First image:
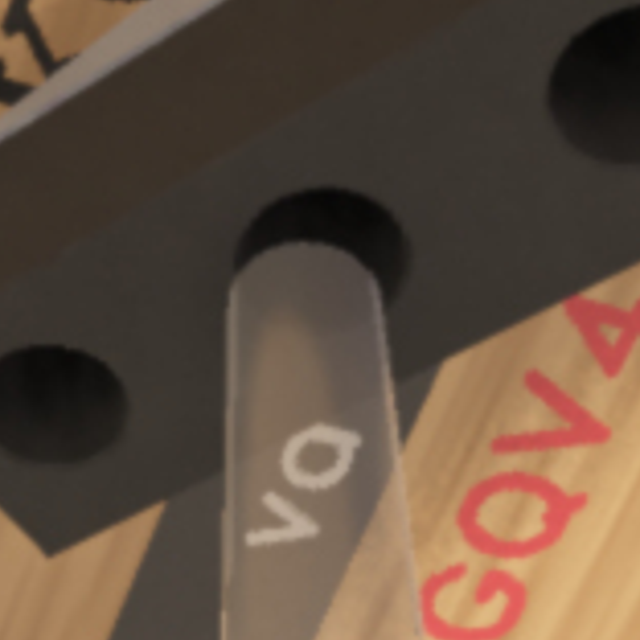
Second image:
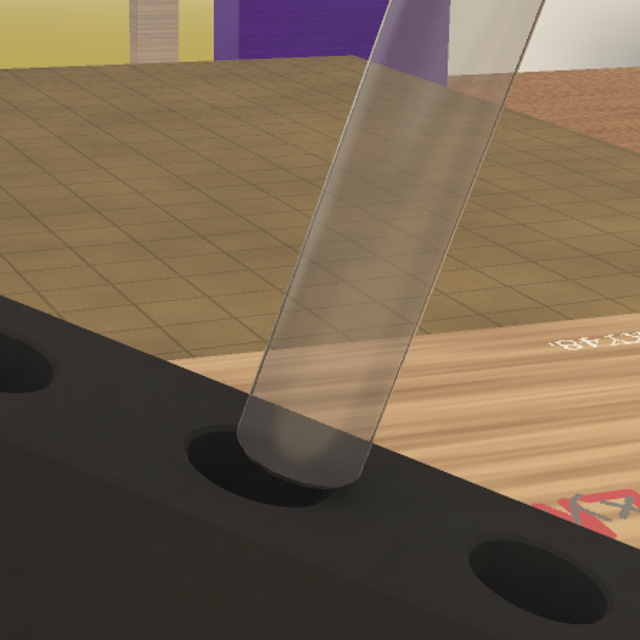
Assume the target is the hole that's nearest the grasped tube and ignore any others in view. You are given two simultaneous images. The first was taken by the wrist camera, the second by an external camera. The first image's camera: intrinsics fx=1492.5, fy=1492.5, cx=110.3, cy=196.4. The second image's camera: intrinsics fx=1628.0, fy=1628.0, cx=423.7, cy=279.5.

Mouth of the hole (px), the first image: (323, 261)
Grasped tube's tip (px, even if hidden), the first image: (303, 301)
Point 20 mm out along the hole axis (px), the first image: (335, 366)
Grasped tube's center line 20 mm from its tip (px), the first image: (309, 409)
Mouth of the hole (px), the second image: (259, 464)
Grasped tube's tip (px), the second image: (297, 455)
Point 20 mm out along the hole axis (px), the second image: (305, 331)
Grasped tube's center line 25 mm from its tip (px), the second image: (358, 291)
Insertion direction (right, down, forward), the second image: [-0.33, 0.89, 0.31]
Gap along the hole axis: 2.2 mm
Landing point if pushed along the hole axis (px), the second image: (292, 470)
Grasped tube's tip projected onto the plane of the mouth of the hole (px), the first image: (302, 291)

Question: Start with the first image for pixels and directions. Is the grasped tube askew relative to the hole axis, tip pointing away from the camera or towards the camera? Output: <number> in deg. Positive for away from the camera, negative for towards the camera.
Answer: 1

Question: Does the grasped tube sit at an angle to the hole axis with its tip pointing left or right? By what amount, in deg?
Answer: 1° right

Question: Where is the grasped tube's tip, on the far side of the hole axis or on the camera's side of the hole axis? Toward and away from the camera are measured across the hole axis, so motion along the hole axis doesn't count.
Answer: Far side

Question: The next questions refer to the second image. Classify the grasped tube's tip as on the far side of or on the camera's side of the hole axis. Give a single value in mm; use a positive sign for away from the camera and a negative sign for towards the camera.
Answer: 1.7

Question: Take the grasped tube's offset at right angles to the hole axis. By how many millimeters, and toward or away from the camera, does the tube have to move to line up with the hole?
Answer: 1.7 mm toward the camera.

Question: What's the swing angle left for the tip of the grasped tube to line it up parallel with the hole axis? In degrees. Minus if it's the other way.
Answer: -1
